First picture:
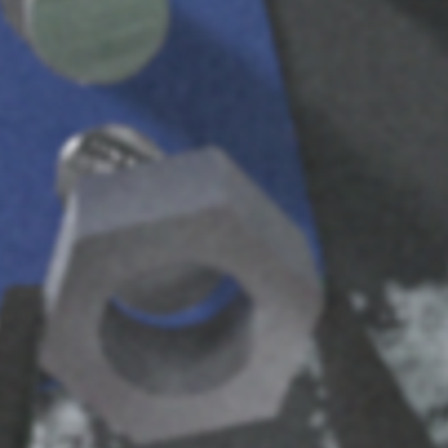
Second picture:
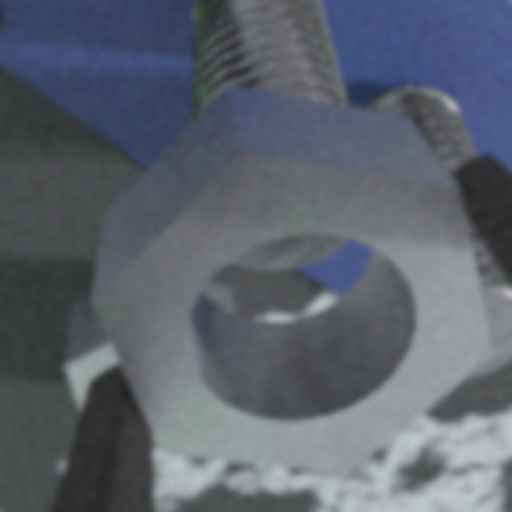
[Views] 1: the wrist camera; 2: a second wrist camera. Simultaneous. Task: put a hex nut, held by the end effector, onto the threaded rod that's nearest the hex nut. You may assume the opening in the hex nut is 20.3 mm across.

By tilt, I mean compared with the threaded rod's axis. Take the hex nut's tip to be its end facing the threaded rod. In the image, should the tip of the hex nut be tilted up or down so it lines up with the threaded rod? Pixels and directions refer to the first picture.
down

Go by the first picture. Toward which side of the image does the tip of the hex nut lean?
Right

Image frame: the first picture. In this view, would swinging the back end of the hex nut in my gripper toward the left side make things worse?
Yes
